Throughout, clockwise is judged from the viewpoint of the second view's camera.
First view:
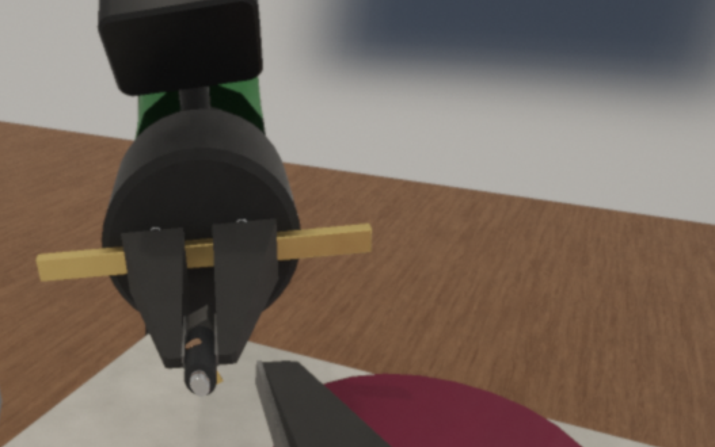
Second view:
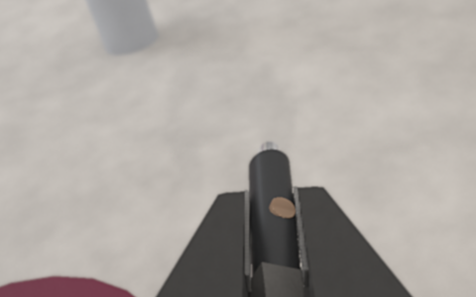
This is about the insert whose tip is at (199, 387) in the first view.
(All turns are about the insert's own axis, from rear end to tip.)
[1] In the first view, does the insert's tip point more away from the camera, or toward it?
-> Toward
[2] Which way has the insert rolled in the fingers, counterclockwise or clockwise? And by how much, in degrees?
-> 25 degrees clockwise
